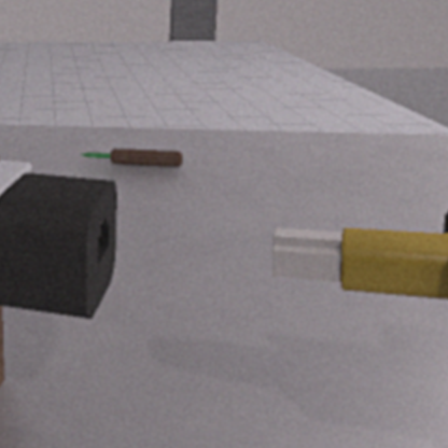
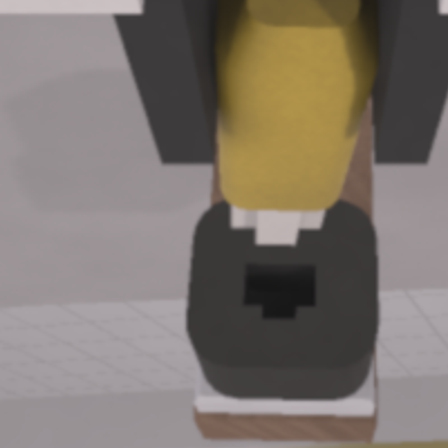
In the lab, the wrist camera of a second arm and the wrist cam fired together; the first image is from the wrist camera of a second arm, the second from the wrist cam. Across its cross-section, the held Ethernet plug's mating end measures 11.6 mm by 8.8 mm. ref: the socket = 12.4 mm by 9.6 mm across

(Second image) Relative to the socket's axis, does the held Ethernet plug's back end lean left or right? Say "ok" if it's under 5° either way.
ok

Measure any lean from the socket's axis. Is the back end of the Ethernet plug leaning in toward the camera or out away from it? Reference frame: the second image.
toward

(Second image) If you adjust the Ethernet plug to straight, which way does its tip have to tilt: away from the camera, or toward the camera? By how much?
Toward the camera, 5 degrees

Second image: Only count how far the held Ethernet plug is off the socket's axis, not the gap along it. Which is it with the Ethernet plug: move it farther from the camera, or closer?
Move it farther from the camera, 3 mm.

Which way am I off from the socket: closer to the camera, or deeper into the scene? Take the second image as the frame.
Closer to the camera.
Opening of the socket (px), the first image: [103, 242]
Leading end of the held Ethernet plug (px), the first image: [274, 253]
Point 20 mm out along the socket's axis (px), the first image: [181, 251]
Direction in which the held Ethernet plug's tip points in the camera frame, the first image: [-0.93, -0.02, 0.36]
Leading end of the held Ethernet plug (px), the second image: [276, 204]
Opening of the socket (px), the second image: [280, 285]
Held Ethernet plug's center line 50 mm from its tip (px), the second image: [298, 21]
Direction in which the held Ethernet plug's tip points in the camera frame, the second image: [-0.06, 0.48, 0.88]
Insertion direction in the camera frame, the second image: [0.01, 0.55, 0.84]
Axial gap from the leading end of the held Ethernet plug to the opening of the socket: 42 mm
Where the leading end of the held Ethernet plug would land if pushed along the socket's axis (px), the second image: [283, 300]
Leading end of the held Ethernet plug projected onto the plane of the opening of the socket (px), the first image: [103, 233]

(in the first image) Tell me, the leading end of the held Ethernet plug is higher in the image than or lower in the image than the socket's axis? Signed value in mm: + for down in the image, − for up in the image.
-2

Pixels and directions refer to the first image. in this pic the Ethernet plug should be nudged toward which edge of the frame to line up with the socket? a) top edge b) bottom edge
b

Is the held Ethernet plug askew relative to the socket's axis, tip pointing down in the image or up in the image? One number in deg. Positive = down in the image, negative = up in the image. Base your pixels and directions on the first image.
2

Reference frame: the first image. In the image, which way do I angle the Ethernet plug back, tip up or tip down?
Tip up
